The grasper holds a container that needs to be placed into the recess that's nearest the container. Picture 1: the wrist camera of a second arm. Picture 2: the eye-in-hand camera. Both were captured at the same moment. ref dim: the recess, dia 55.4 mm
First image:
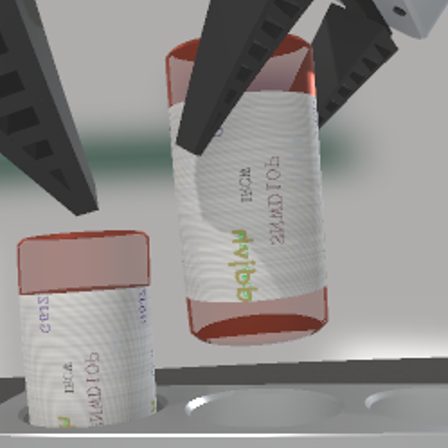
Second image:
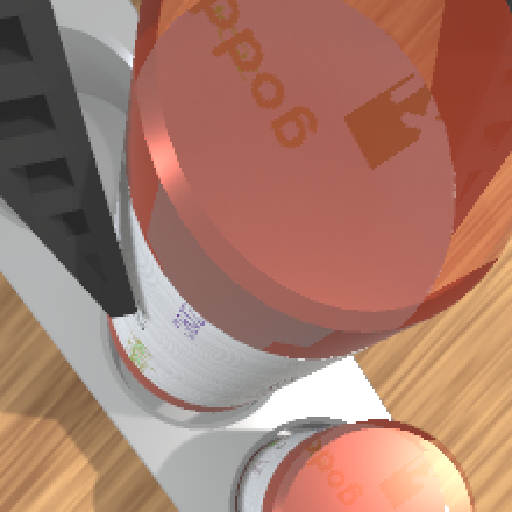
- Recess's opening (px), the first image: (265, 405)
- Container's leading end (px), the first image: (259, 328)
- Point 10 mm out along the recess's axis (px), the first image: (264, 378)
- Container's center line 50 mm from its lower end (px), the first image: (248, 189)
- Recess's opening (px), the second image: (198, 332)
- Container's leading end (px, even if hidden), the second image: (203, 317)
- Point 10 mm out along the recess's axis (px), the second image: (199, 325)
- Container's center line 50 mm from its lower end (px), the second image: (250, 252)
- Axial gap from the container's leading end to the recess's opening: 29 mm
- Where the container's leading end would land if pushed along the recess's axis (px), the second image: (200, 337)
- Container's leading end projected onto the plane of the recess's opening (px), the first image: (260, 405)
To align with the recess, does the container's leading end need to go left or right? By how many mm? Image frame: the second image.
Left, 1 mm
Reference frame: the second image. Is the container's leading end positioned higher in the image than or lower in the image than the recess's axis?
Lower
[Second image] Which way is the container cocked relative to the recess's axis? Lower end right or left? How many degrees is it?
Left, 8 degrees
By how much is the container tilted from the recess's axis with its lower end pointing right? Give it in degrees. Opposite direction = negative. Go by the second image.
-8
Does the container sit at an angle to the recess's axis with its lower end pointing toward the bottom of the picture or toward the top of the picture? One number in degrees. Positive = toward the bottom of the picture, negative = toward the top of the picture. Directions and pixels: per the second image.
2
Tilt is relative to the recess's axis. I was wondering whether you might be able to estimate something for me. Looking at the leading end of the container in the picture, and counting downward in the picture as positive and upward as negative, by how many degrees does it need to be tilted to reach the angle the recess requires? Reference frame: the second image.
-2°
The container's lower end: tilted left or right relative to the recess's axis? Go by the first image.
Right
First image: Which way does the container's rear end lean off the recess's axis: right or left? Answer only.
Left
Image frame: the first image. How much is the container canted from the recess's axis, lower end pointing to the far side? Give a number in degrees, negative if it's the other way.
8
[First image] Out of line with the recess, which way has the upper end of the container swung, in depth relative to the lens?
Toward the lens
